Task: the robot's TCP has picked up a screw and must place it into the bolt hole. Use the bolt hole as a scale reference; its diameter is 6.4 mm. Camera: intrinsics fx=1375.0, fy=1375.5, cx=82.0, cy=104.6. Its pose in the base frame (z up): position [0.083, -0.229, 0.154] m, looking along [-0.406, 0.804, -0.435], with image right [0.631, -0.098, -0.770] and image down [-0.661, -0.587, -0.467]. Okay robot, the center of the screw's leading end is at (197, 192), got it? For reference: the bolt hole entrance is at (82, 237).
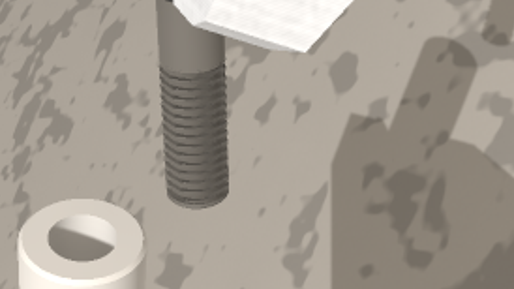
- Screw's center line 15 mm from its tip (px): (191, 49)
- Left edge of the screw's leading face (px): (166, 193)
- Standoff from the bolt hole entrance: 2 mm
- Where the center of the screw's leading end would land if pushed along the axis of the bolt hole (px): (196, 206)
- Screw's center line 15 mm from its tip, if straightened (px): (206, 58)
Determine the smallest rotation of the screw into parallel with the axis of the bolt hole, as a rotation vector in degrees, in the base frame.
[4, 4, -5]
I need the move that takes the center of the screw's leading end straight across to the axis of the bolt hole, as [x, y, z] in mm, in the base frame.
[-7.0, -3.4, 8.6]
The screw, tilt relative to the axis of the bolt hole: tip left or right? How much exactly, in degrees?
Right, 5°
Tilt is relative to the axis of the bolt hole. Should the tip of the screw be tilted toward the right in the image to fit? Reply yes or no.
no
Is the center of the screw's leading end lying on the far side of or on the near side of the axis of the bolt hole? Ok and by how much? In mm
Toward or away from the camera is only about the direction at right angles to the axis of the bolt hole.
Far side, 5 mm
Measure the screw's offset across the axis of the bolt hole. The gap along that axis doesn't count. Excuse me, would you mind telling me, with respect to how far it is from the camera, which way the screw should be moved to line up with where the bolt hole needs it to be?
Nearer the camera
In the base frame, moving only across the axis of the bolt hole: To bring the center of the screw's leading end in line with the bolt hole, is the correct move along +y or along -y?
-y
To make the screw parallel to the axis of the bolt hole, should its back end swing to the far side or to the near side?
Near side
